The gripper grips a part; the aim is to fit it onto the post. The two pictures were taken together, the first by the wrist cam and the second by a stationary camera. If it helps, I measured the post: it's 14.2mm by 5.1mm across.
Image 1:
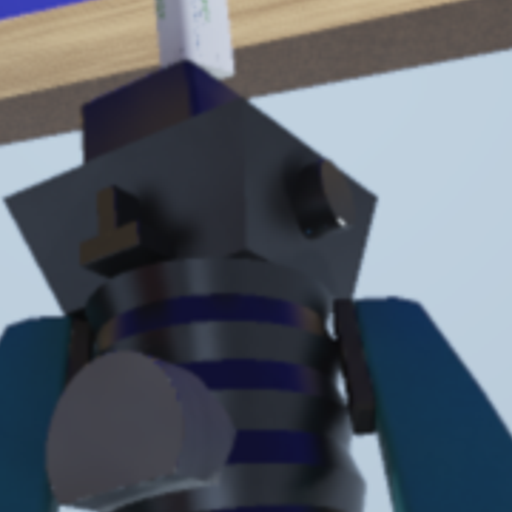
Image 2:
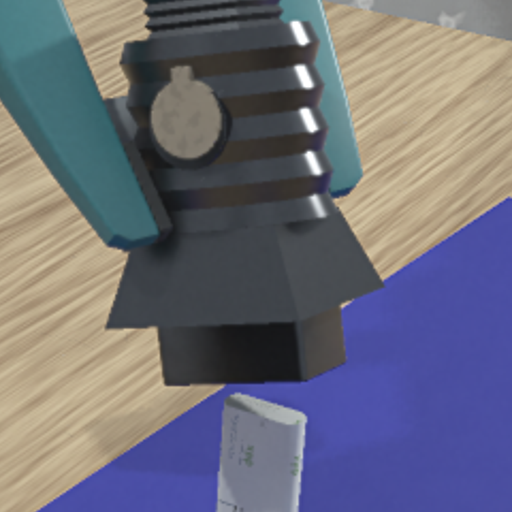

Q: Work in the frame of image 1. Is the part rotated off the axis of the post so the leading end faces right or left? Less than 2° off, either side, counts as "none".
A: none

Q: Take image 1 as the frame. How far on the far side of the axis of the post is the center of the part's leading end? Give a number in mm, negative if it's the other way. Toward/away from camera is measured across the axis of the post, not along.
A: -1

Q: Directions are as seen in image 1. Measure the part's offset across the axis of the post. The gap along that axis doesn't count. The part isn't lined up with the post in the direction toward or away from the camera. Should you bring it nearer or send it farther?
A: Farther

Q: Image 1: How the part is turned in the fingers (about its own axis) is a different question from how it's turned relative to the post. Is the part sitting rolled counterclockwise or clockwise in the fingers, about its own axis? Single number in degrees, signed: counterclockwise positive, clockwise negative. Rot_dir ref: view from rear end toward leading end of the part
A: 31.1

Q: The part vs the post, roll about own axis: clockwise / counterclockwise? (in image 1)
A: Counterclockwise

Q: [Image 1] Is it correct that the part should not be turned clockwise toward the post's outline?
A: No

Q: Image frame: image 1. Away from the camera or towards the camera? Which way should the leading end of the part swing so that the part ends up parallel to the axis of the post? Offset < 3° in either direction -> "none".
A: Towards

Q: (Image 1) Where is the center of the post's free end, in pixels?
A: [198, 71]

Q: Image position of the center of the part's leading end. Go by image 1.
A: [189, 119]

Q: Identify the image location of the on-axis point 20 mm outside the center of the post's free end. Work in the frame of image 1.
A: [214, 227]

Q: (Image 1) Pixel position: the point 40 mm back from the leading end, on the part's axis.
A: [229, 450]

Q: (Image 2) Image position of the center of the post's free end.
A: [264, 409]

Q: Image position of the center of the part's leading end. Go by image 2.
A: [255, 374]

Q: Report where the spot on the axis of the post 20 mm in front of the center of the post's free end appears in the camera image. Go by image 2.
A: [273, 297]

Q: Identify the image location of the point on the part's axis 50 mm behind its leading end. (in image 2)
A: [219, 62]

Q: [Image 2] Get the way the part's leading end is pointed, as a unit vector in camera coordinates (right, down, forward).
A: [0.11, 0.98, 0.16]

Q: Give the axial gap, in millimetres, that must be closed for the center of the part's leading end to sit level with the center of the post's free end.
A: 6 mm

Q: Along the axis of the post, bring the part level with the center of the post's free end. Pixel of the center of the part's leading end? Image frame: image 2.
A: [252, 409]

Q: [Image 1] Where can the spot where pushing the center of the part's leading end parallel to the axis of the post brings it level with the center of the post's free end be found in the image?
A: [184, 71]
